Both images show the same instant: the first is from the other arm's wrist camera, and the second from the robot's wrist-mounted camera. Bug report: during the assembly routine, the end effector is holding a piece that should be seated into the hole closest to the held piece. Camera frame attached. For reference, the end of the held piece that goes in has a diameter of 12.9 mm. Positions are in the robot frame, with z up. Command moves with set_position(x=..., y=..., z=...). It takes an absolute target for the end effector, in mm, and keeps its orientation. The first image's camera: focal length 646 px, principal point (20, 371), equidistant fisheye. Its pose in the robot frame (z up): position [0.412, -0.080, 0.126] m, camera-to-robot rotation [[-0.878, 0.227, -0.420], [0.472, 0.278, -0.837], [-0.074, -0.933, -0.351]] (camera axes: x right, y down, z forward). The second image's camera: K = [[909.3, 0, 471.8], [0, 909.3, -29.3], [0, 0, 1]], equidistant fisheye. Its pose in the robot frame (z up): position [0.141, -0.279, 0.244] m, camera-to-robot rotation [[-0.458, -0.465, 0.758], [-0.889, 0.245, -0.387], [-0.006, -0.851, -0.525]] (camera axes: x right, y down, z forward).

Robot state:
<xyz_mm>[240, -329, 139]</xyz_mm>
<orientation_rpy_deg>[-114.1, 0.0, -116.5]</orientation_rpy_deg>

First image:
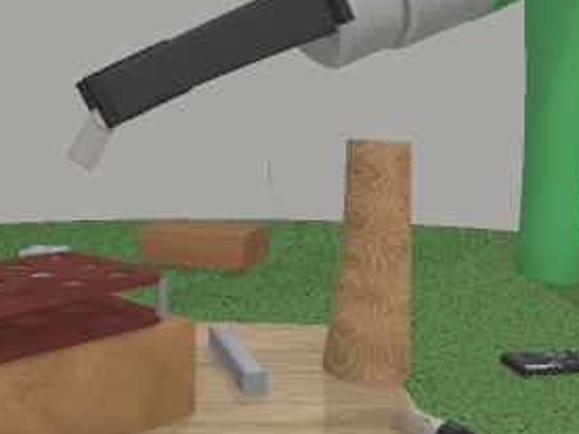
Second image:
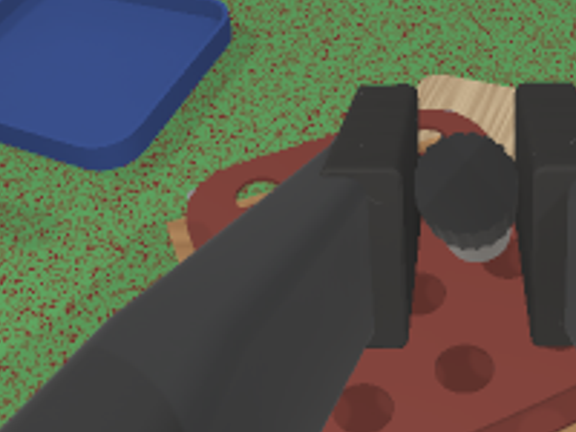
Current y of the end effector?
-329
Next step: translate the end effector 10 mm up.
set_position(x=240, y=-329, z=149)
